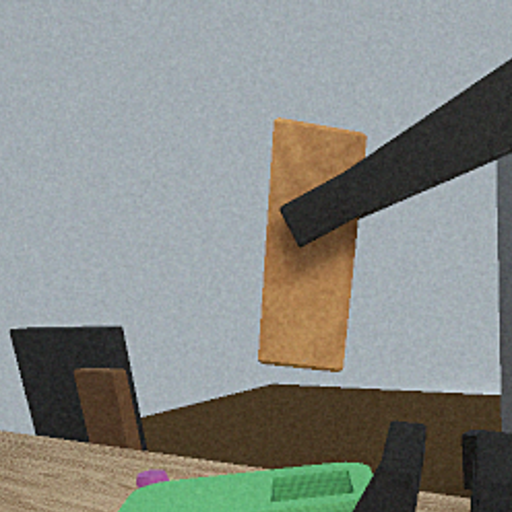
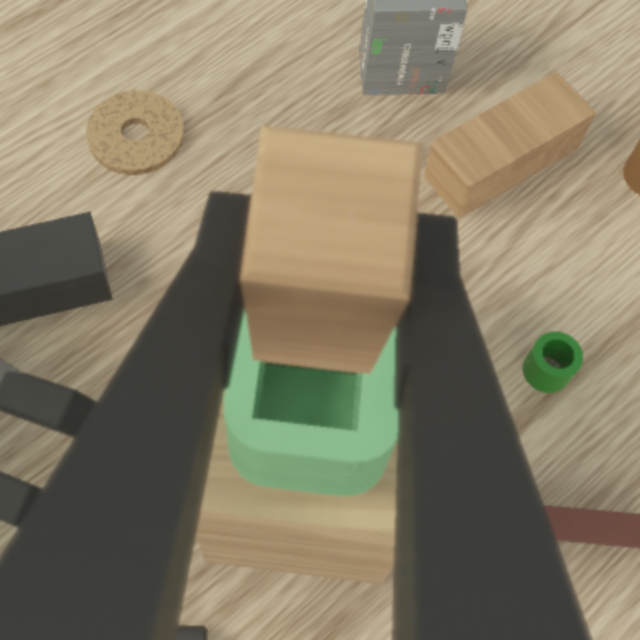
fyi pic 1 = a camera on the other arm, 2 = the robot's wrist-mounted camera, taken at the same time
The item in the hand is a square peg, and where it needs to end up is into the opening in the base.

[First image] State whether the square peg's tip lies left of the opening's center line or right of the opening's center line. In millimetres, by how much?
Right, 0.9 mm

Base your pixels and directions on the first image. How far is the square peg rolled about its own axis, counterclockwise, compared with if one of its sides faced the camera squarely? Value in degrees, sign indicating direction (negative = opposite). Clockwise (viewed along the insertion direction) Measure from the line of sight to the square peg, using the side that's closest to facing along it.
1

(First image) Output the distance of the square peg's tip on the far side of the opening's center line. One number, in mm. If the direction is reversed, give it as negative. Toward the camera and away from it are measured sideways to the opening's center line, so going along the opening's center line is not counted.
0.1

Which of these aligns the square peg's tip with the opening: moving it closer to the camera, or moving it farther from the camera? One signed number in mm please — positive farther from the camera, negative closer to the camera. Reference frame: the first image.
-0.1
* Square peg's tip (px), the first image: x=300, y=363
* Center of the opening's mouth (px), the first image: x=311, y=484
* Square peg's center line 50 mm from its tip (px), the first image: x=314, y=190
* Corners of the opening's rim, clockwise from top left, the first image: x=272, y=477, x=347, y=469, x=354, y=492, x=270, y=502
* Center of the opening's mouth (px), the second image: x=310, y=375
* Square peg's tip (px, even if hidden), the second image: x=317, y=311
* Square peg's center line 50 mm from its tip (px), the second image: x=329, y=239
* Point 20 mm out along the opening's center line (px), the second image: x=313, y=344
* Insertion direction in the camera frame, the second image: [0.00, 0.43, 0.90]
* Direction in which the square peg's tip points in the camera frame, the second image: [0.02, 0.24, 0.97]
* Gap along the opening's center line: 39.7 mm
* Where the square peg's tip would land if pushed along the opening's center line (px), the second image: x=310, y=378
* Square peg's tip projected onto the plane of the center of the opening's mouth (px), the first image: x=314, y=484
